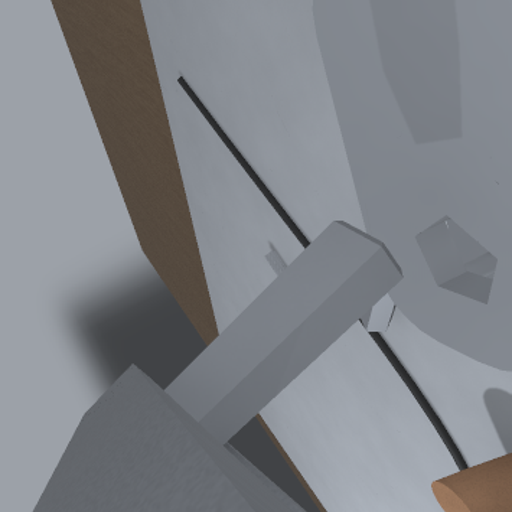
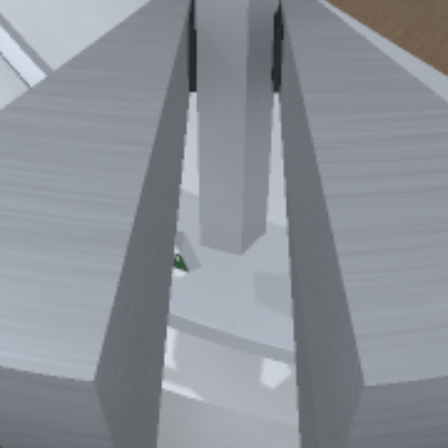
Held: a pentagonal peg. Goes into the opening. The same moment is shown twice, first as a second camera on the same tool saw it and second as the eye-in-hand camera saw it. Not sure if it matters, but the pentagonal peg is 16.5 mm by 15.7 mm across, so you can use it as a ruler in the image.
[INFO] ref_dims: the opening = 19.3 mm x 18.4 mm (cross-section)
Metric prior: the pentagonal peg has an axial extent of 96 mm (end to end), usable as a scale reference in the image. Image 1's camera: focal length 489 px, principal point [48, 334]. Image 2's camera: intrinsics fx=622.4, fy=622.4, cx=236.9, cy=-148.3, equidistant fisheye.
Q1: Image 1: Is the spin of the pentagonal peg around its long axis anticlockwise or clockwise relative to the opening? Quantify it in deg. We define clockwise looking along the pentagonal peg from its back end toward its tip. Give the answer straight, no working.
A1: 7° anticlockwise
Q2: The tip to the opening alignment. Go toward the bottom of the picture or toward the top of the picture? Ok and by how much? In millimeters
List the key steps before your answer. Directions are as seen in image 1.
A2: Tip at [367, 245], opening at [454, 260]
Gap along the axis ≈ 15.3 mm
Pushed straight in, it lands at [444, 206]
Its miss has a component of 53.4 px toward the top of the picture
Scale that way ≈ 5.3 px/mm
Offset = 53.4 / 5.3 = 10.1 mm
So: 10.1 mm down
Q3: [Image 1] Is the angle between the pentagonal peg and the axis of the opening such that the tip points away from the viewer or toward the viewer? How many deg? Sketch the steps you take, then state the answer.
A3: If it were straight, the pentagonal peg would be seen about 64° from end-on
It's seen about 74° from end-on
Its back end leans 74 - 64 = 10° away from the viewer, so its tip points toward the viewer
So: 10° toward
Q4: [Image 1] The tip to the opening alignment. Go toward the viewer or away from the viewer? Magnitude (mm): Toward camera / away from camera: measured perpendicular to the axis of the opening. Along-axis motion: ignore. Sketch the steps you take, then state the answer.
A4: Image 1: tip at [367, 245], opening at [454, 260]
Image 2: tip at [230, 234], opening at [165, 252]
Let g be the gap along the axis, d the offset away from image 1's camera, and s the offset downward in image 1
s ≈ -10.1 mm
In image 1 it looks 9.5 mm out along the axis: 0.86 g + 0.52 d + 0.02 s = 9.5
In image 2 it looks 11.8 mm across the axis (right is positive): -0.67 d - 0.74 s = 11.8
Solving: g = 15.2 mm, d = -6.5 mm
So: 6.5 mm away
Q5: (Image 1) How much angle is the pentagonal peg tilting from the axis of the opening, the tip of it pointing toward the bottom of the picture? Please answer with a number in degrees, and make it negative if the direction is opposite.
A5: -19
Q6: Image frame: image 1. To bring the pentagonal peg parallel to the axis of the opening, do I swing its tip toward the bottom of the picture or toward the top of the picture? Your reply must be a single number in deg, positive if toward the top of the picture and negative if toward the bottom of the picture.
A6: -19
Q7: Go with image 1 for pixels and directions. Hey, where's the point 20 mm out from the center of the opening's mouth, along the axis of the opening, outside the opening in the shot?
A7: [358, 307]
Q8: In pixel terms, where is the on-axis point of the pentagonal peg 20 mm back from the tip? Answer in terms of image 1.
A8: [288, 321]
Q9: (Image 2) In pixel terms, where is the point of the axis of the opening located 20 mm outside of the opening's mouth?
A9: [191, 206]
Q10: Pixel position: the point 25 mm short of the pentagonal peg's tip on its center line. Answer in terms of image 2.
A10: [231, 161]
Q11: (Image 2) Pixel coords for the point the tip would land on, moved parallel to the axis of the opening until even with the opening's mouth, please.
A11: [208, 267]
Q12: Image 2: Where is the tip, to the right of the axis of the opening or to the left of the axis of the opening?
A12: Right
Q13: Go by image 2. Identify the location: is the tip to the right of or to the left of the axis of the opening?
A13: Right
